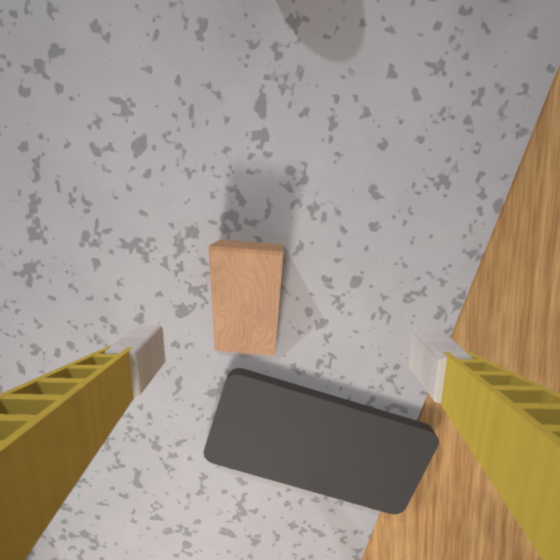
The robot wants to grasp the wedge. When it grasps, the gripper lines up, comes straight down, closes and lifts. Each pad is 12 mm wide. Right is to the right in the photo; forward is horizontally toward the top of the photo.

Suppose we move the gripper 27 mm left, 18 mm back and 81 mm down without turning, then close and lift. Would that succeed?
Yes
